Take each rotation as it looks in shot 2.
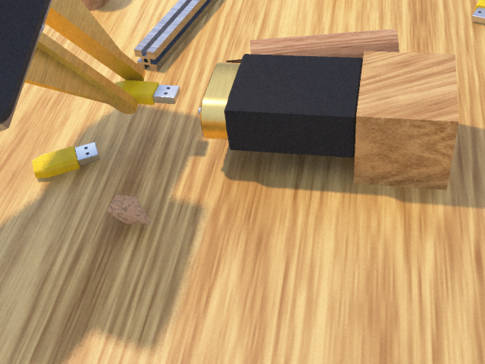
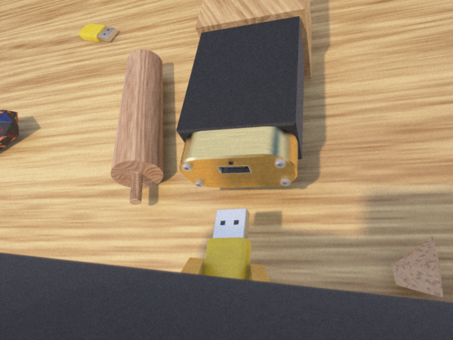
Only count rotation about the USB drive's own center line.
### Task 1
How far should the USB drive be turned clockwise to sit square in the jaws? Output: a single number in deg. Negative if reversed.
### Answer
22
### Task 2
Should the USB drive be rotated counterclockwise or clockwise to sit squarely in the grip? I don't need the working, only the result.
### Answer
Clockwise
